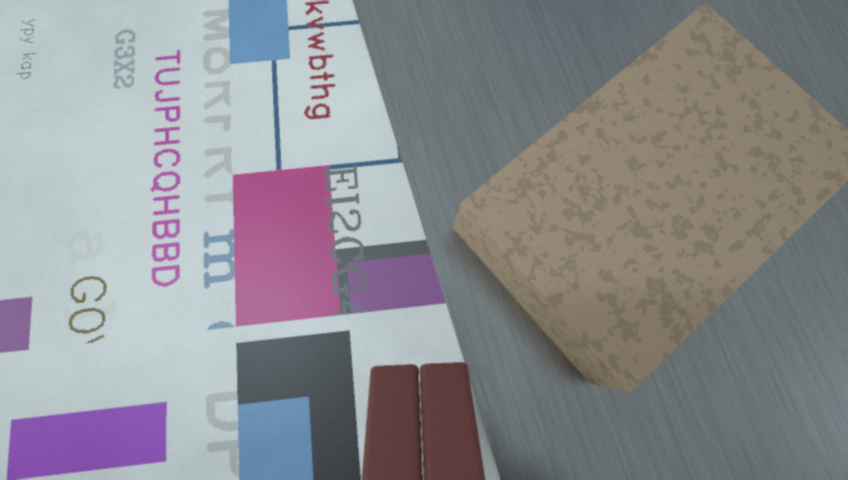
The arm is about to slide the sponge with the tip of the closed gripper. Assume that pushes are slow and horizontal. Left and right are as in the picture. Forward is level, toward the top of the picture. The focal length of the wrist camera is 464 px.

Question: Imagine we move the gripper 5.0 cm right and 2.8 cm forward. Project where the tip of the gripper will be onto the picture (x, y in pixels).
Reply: (598, 287)

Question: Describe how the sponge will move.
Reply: It slides, and turns counterclockwise by about 10° (seen from above).
